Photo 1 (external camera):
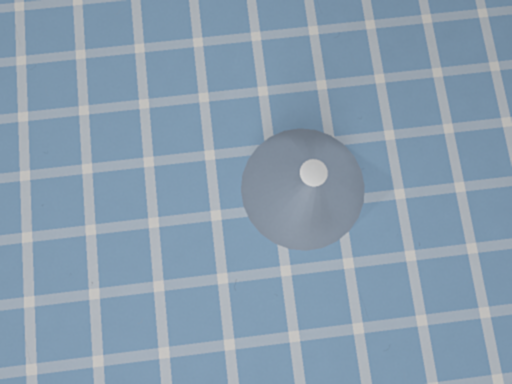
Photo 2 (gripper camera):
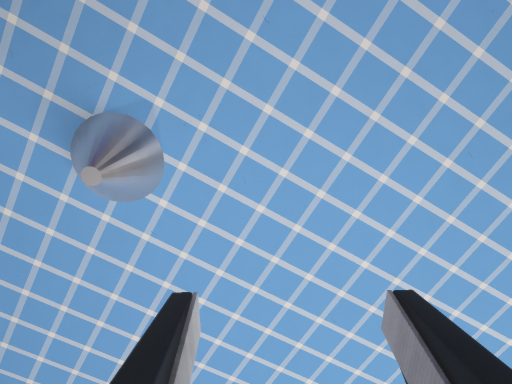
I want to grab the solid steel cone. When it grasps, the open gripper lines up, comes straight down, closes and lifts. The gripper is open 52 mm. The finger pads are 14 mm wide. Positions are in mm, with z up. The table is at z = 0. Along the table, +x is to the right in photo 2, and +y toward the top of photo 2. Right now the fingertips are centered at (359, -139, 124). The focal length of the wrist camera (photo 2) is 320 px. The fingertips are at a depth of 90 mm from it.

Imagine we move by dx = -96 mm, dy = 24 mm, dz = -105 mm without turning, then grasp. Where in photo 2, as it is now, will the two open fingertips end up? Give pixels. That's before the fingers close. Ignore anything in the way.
(55, 147) and (147, 146)

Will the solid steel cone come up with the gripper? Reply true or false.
false

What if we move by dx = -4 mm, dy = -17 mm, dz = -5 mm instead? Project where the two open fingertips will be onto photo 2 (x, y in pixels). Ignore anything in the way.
(192, 343) and (356, 342)
